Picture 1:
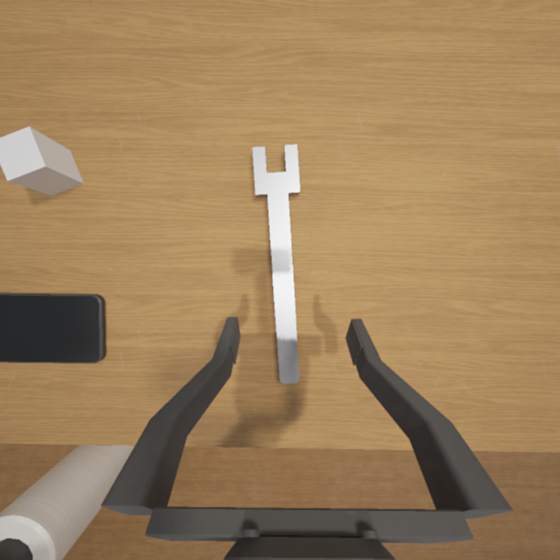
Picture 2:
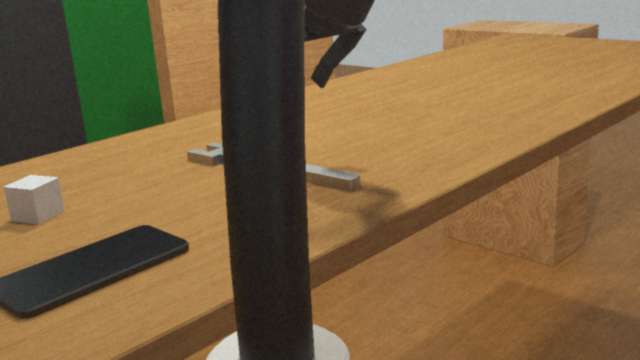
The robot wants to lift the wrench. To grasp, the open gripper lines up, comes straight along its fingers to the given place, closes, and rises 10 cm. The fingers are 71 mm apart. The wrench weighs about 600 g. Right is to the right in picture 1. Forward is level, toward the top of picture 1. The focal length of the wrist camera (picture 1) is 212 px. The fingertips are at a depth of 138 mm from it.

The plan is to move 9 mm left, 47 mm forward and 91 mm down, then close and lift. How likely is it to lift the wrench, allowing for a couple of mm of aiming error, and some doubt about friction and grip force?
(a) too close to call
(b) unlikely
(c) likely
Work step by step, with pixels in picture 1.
Open fingertips: [246, 261] and [312, 262]
Their height above the table: 12 mm
Way in: clear.
The fingers overlap it by 7 mm from their tips.
Width at the pads: 21 mm
Once gripped, the pads press on it about 5° from head-on.
Weight: about 600 g
Center of mass: [281, 256]
The pads can hold that.
Answer: c
